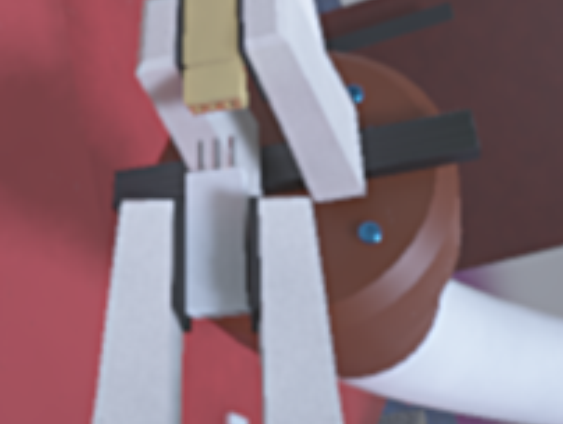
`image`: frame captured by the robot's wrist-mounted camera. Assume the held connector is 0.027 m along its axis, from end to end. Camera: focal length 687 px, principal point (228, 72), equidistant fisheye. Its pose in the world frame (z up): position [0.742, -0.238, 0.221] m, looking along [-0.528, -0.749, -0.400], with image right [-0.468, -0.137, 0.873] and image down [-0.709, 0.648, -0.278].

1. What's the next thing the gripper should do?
It's lined up and straight, so slide it straight in.
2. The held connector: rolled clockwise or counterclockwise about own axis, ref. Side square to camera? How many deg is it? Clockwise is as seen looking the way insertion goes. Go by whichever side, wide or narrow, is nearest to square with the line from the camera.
Hard to tell from this view: probably between 2 degrees counterclockwise and 35 degrees counterclockwise. I'd look again from closer, or from another side.
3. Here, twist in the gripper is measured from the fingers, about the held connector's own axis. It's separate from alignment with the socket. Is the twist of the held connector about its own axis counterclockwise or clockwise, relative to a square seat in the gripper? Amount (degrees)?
Unclear from this view: probably between 3 degrees clockwise and 31 degrees counterclockwise. A closer look or another angle would help.
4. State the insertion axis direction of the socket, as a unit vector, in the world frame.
[0.33, -0.94, 0.00]
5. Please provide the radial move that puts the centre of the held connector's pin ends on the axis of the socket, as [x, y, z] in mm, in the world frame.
[-0.1, 0.0, -0.1]
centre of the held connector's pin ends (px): (216, 139)
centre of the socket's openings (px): (215, 106)
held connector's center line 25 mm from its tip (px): (219, 297)
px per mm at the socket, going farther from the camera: 3.1
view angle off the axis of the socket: 60 degrees
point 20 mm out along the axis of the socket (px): (217, 225)
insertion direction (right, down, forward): [-0.03, -0.84, 0.54]
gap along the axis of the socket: 5.9 mm
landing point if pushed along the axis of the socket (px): (215, 106)
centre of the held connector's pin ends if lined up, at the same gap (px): (216, 139)
